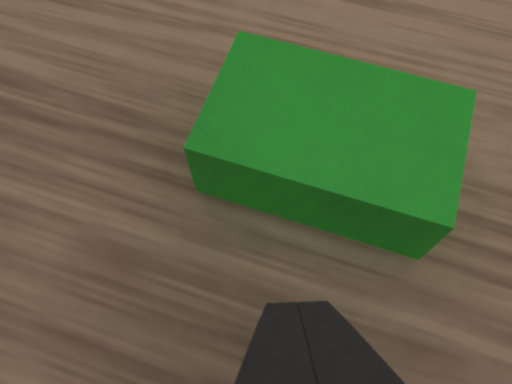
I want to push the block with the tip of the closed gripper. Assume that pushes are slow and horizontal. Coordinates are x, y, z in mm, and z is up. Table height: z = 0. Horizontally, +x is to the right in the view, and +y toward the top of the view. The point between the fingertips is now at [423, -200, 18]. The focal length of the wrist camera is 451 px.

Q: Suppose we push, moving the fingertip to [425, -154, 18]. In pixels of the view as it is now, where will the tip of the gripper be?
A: [297, 151]

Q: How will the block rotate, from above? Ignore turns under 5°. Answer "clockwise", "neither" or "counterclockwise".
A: clockwise

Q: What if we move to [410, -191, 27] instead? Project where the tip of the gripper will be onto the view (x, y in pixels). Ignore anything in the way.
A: [239, 270]

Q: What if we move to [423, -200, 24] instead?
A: [298, 310]
